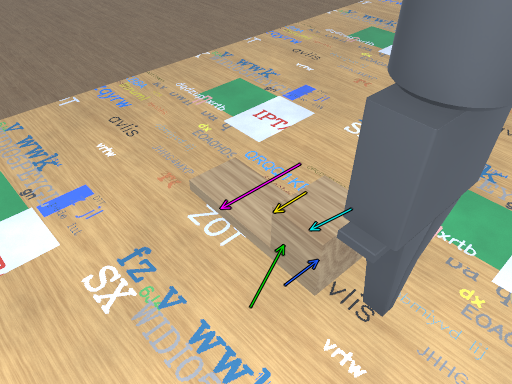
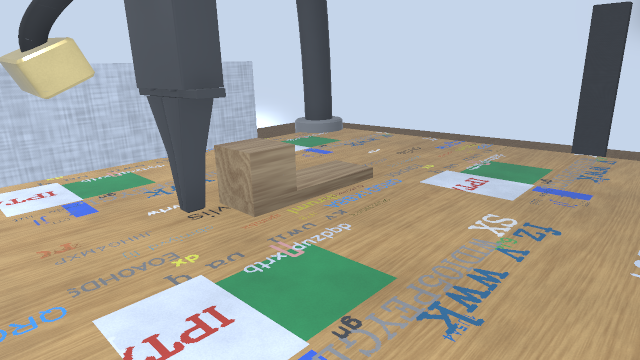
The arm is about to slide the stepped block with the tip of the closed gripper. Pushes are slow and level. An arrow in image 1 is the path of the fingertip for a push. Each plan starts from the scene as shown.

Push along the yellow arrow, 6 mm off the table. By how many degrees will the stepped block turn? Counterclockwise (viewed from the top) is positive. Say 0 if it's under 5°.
21

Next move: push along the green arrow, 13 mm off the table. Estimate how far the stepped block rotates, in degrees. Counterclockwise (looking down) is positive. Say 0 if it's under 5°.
0
